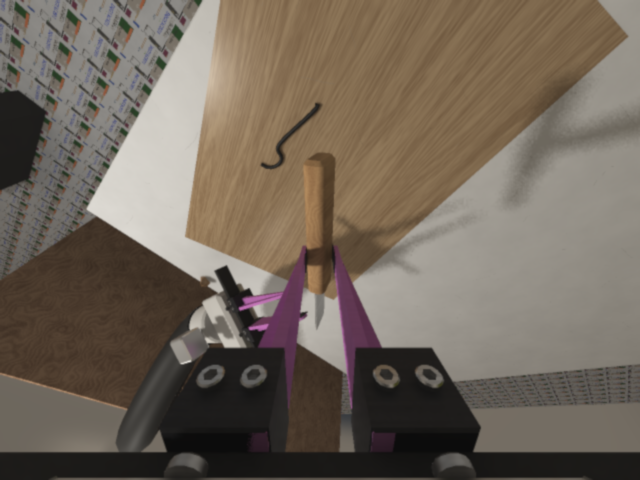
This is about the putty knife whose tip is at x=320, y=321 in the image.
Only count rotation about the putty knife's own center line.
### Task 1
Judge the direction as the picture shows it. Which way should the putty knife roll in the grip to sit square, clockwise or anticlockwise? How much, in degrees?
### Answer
20 degrees anticlockwise
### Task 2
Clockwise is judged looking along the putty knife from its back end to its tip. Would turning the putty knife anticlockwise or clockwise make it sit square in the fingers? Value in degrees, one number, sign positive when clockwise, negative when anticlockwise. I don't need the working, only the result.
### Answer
-20
